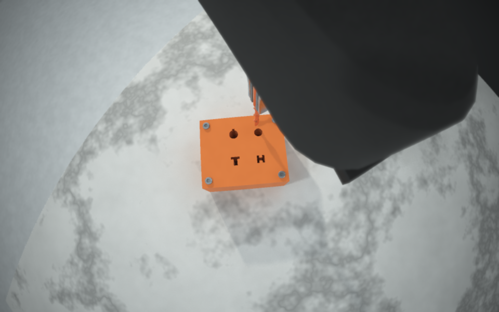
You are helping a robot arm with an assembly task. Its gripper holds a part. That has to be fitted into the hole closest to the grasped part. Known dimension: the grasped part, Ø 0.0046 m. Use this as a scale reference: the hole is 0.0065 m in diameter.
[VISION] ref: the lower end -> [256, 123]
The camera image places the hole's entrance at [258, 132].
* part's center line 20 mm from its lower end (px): [256, 113]
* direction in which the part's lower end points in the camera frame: [0.00, 0.22, 0.98]
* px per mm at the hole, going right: 1.3
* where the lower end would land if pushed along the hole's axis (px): [256, 125]
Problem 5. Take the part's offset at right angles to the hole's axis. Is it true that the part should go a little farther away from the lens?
No
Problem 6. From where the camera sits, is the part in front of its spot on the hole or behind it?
behind
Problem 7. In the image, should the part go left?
No
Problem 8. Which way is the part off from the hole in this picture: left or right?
left
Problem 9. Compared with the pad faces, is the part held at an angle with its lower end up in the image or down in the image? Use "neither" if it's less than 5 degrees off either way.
neither
